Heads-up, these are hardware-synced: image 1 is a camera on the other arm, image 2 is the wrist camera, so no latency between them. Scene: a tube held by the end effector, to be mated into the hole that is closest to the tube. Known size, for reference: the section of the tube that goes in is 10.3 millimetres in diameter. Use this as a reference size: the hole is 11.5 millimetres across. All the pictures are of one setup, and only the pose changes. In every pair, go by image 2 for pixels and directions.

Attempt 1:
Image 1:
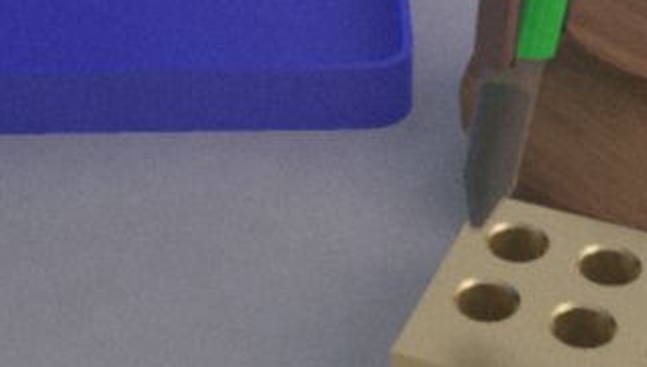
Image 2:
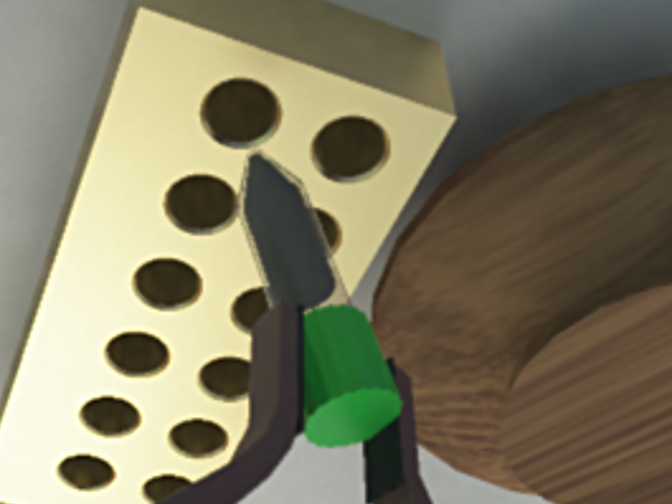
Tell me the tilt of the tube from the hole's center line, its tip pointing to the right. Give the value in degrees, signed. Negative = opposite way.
-15
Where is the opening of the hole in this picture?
x=240, y=114
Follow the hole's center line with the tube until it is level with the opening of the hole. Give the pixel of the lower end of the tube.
x=254, y=98
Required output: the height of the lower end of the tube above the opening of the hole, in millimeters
15.0 mm

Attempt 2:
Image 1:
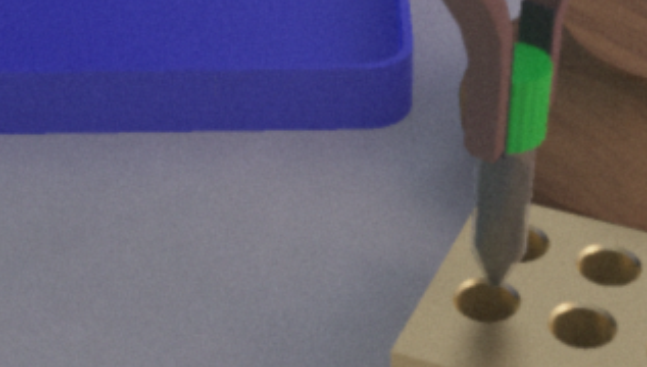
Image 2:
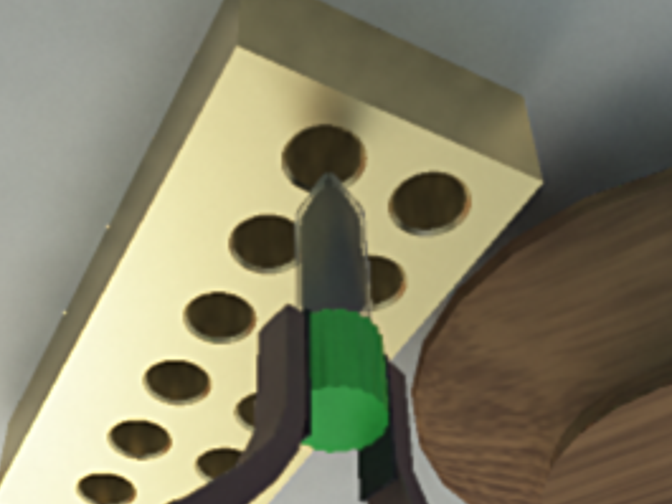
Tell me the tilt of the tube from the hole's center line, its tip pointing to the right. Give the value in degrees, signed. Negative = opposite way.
0
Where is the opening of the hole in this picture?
x=323, y=160
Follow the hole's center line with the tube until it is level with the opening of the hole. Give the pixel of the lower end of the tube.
x=328, y=168
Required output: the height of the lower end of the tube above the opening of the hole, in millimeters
2.9 mm

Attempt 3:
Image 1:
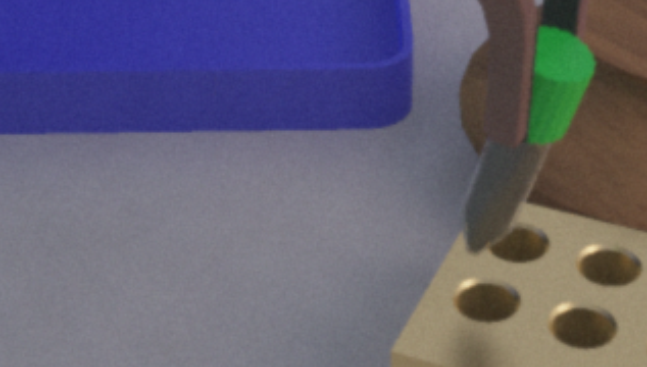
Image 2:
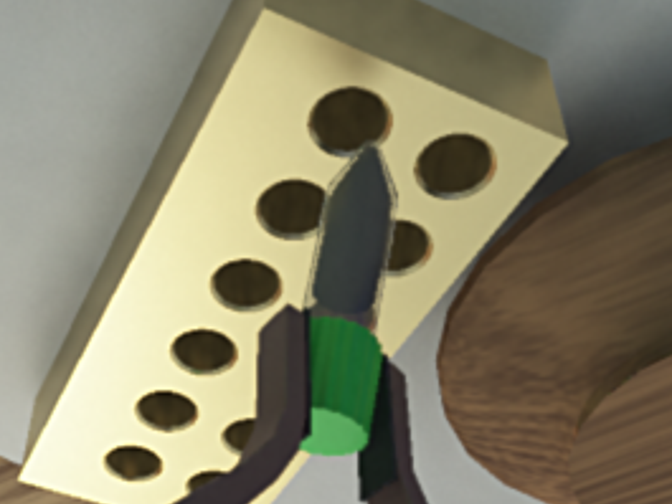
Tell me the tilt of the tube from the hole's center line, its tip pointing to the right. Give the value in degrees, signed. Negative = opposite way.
11
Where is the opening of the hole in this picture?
x=350, y=123
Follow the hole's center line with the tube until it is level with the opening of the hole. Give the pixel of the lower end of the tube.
x=368, y=107
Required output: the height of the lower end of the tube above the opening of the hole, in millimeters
9.8 mm
